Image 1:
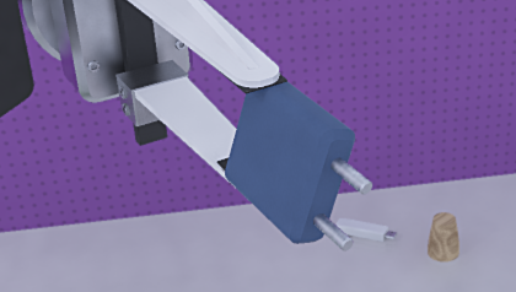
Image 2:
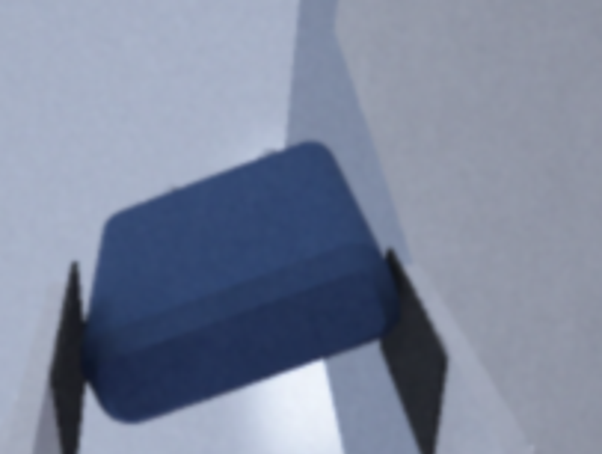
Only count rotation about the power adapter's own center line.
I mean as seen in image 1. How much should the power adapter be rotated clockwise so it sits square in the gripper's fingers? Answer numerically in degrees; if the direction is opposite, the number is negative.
-20
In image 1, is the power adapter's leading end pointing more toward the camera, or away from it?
Toward
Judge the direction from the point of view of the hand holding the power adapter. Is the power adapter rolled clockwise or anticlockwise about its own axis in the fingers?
Anticlockwise
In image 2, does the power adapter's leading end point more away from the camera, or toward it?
Away
